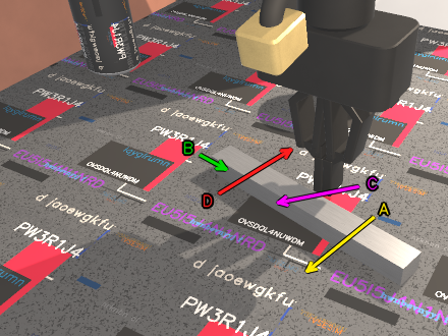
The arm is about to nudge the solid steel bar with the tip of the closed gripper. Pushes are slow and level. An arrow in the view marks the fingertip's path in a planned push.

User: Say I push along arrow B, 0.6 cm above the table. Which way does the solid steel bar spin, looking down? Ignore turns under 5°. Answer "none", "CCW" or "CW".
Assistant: none
